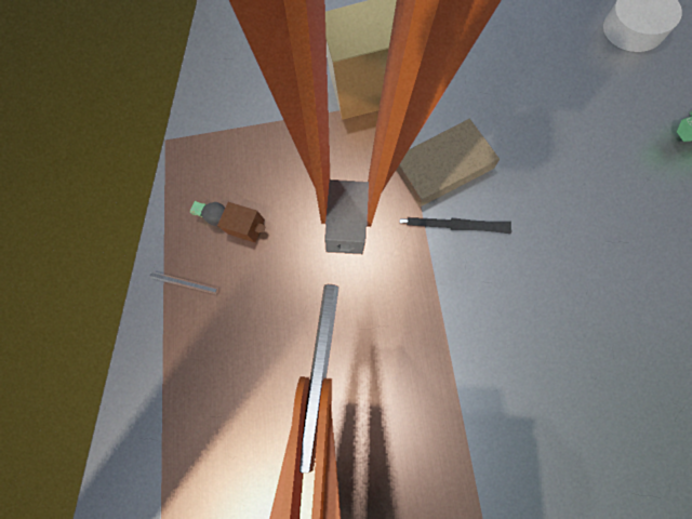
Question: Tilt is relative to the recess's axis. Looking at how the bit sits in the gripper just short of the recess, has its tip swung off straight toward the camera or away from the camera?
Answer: Its tip has swung 3.9° toward the camera.
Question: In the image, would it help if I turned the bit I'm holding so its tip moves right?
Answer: No
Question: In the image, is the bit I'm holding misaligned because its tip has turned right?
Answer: Yes
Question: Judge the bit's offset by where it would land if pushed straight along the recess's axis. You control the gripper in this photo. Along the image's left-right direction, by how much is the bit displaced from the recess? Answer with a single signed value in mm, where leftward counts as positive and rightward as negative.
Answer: +3.8 mm
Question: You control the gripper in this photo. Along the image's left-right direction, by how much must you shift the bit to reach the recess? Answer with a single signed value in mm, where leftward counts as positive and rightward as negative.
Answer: -3.8 mm
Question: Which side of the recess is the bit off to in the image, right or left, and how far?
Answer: Left, 3.8 mm
